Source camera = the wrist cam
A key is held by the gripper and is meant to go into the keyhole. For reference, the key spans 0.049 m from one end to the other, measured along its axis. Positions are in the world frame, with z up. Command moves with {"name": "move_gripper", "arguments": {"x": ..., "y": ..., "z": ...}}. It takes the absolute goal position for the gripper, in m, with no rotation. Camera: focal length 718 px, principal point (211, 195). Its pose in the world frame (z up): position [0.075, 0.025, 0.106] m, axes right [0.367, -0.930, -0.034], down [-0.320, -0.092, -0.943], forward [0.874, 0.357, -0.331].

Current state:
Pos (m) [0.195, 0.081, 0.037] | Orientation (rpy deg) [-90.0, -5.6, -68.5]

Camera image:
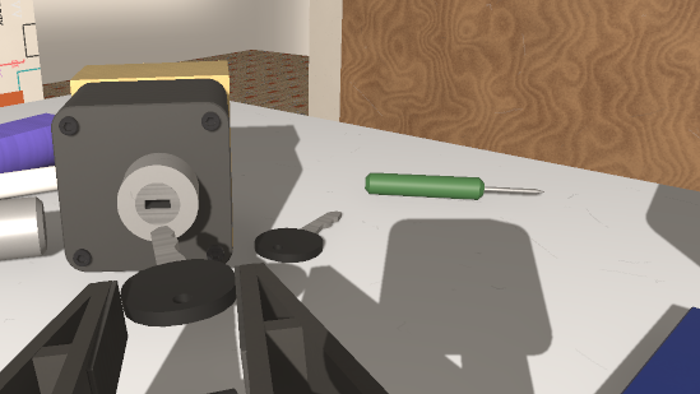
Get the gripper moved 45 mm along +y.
{"name": "move_gripper", "arguments": {"x": 0.195, "y": 0.126, "z": 0.037}}

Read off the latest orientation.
[-90.0, -5.6, -68.5]

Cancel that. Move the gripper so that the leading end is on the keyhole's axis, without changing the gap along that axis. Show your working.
Now at [0.195, 0.081, 0.037]
Move by [-0.001, 0.003, 0.000]
x: 0.195 - 0.001 = 0.194
y: 0.081 + 0.003 = 0.084
z: 0.037 + 0.000 = 0.037
Answer: {"name": "move_gripper", "arguments": {"x": 0.194, "y": 0.084, "z": 0.037}}
